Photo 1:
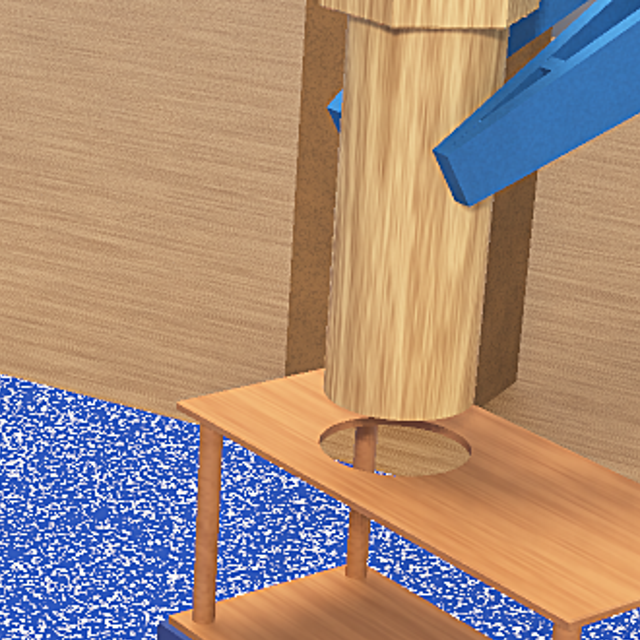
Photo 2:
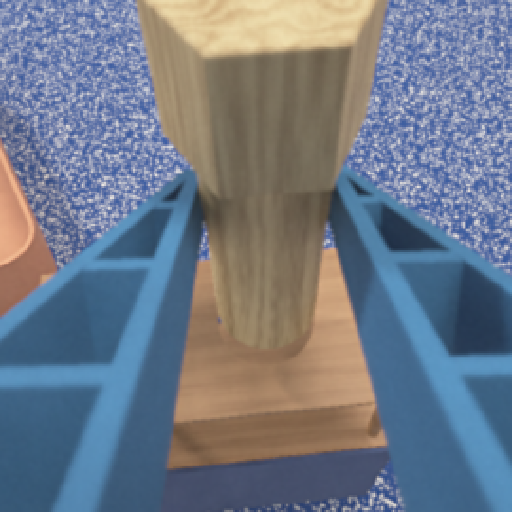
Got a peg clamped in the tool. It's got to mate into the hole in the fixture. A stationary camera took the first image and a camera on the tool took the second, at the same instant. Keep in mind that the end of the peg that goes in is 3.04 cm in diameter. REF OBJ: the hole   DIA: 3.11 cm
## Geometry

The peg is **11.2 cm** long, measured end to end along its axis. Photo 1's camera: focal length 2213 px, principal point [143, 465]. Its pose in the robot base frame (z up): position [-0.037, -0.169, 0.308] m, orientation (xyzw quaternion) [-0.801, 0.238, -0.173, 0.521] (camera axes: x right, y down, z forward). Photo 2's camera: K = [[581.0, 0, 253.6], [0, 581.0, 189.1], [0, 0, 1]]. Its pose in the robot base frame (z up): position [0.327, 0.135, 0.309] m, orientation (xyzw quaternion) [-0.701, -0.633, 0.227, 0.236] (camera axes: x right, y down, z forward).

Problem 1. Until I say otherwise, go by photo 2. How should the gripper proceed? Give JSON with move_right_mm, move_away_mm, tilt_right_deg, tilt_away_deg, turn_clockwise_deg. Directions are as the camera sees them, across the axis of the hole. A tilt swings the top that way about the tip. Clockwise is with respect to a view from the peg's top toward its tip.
{"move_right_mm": -0.2, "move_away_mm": 0.0, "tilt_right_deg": 0, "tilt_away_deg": 0, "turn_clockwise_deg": 0}
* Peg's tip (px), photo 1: [398, 392]
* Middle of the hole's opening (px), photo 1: [395, 445]
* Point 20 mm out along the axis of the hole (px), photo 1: [402, 353]
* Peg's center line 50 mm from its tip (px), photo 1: [417, 151]
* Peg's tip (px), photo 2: [266, 302]
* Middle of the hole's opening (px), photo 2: [265, 318]
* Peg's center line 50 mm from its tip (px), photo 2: [265, 206]
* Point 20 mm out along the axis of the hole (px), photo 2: [265, 289]
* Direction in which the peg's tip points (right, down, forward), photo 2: [0.02, 0.62, 0.79]
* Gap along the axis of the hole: 11.6 mm
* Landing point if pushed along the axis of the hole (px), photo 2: [266, 318]
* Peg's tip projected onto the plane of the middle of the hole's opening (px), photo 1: [394, 445]
